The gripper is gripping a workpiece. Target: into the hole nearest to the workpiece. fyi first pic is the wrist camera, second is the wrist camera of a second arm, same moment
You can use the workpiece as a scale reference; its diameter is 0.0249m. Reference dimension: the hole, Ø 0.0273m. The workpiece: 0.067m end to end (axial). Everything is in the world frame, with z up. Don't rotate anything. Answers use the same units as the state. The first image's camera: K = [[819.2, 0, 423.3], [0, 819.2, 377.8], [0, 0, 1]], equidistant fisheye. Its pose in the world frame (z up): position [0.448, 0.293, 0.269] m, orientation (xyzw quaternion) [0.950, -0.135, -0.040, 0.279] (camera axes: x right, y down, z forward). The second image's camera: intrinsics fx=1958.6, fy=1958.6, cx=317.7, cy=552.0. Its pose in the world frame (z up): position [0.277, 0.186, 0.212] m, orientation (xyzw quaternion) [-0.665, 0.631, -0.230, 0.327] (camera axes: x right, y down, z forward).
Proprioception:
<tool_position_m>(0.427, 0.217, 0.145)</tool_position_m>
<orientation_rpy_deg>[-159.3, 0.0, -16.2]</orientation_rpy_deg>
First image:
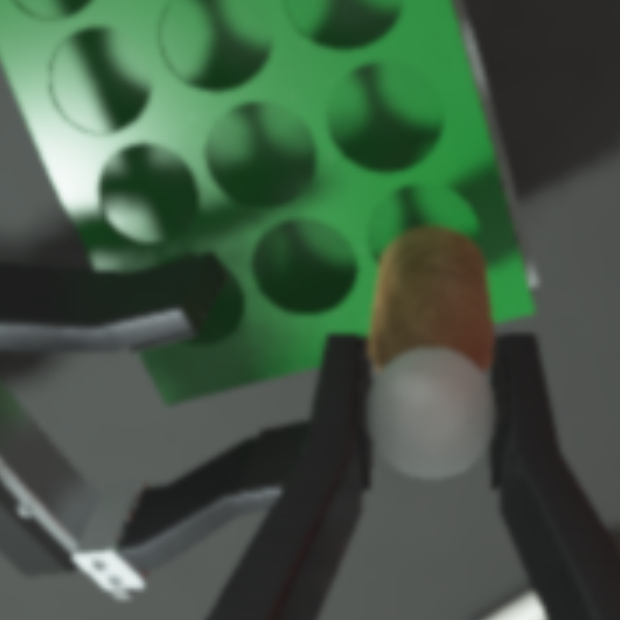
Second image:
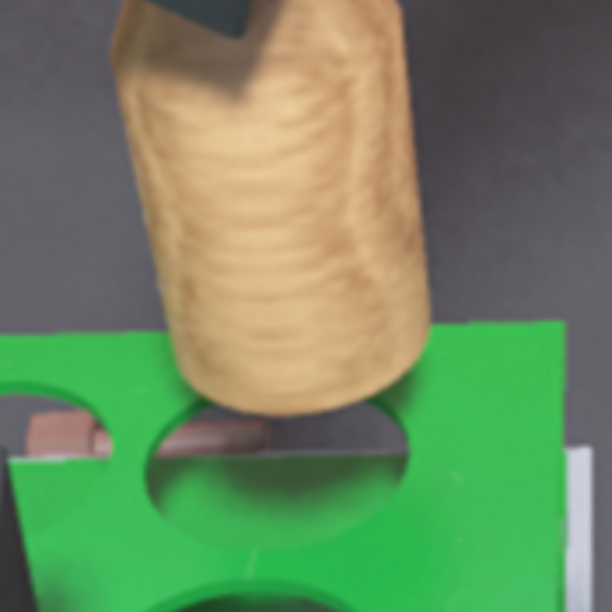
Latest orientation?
[-159.3, 0.0, -16.2]
